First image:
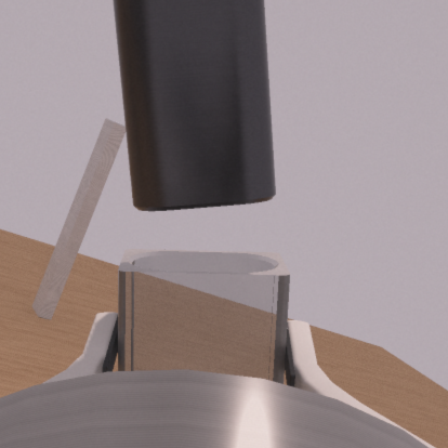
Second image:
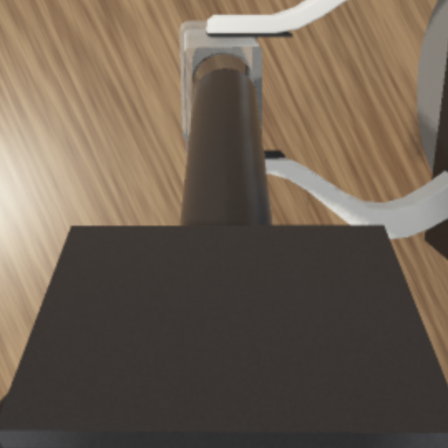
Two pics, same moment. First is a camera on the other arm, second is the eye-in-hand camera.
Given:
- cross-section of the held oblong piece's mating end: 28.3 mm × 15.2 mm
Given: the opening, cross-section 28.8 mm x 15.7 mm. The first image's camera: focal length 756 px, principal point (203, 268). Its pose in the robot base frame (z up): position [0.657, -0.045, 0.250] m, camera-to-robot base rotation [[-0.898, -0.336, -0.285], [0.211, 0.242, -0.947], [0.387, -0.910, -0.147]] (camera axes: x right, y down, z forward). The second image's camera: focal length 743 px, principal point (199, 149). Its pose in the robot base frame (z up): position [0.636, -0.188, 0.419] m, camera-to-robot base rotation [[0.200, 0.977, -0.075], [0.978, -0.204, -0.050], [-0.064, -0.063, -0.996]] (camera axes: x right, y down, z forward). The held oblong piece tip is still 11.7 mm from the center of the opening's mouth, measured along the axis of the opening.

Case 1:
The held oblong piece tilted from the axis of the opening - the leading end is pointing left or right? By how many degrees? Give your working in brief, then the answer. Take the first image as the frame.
Leading end at (204, 203)
30 mm back along its center line: (192, 46)
If it were straight, that would be at (209, 45)
The difference has a component of 17.5 px left
At about 5.29 px/mm, that's 17.5 / 5.29 = 3.3 mm
Its rear end leans asin(3.3 / 30) = 6° that way, so its leading end points right
Final answer: 6 degrees right
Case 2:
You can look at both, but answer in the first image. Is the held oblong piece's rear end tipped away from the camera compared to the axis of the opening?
Yes
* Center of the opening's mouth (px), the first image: (203, 261)
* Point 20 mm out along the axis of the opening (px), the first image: (206, 161)
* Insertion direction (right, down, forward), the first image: [-0.03, 0.97, 0.24]
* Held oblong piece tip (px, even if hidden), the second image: (225, 123)
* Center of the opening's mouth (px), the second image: (223, 110)
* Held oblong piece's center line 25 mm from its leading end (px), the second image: (225, 167)
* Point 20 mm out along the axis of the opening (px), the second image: (227, 132)
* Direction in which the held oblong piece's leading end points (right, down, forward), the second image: [0.03, -0.40, 0.91]
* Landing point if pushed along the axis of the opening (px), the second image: (223, 111)
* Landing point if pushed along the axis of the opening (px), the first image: (203, 261)
